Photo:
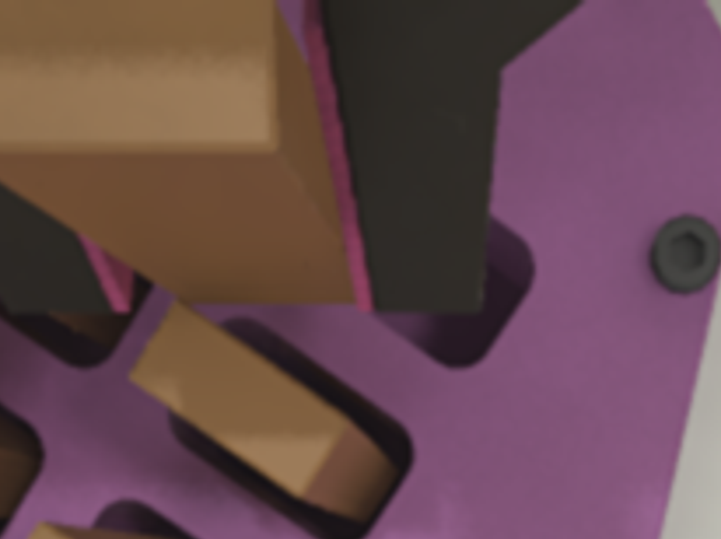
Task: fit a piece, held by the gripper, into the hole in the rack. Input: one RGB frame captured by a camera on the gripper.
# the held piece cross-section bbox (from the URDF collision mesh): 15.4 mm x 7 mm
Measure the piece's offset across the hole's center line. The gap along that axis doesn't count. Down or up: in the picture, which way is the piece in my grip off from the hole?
down
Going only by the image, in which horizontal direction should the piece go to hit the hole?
Rightward
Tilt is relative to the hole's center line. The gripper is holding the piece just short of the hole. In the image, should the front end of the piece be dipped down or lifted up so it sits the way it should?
down
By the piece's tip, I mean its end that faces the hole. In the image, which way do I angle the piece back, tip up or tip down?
Tip down
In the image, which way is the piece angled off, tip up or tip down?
Tip up
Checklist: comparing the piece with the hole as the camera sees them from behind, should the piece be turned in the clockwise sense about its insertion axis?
Yes
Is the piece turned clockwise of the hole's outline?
No.
